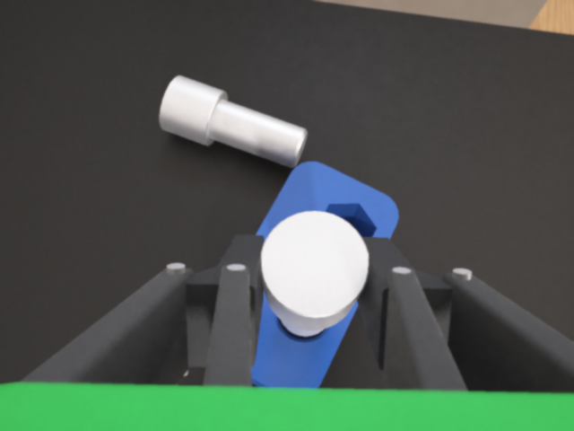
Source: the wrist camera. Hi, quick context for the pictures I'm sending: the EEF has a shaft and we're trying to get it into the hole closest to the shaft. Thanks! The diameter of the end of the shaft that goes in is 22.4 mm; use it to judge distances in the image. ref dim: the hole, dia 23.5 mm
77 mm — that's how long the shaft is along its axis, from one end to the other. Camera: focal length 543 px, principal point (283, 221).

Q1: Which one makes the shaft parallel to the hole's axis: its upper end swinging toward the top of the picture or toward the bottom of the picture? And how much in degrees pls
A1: 0°

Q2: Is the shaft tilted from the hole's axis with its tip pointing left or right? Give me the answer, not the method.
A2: right

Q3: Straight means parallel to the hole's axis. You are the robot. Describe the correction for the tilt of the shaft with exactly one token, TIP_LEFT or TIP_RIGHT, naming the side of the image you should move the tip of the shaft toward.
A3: TIP_LEFT

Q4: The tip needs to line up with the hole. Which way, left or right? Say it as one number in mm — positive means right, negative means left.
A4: 0.0

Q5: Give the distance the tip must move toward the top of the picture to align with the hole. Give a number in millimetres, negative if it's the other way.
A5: 0.3

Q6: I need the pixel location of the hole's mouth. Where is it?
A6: (303, 311)

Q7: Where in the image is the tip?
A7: (305, 309)

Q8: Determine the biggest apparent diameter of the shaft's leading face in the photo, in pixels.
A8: 47 px

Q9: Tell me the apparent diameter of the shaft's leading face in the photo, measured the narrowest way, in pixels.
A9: 46 px

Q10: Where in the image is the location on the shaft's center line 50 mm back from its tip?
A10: (310, 283)

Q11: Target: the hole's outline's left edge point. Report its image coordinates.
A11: (276, 311)

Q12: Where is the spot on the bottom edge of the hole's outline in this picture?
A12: (304, 339)

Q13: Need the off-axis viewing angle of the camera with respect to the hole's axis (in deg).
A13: 11°

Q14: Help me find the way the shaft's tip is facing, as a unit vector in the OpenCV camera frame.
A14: [0.00, 0.33, 0.94]

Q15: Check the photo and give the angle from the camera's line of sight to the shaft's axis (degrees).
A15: 10°

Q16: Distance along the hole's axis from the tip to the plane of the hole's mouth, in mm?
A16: Hard to tell from nearly end-on: probably 0 to 21 mm. A side view would help.

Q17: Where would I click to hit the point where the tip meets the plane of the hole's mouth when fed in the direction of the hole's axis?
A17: (303, 312)

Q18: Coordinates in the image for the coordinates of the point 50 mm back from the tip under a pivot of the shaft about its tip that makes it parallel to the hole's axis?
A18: (317, 282)

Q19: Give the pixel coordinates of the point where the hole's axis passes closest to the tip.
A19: (305, 308)
